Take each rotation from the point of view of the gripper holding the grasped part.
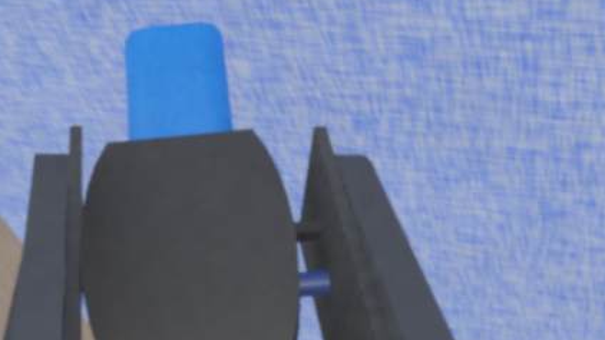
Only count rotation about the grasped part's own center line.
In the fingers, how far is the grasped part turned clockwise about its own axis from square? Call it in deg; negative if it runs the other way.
-10
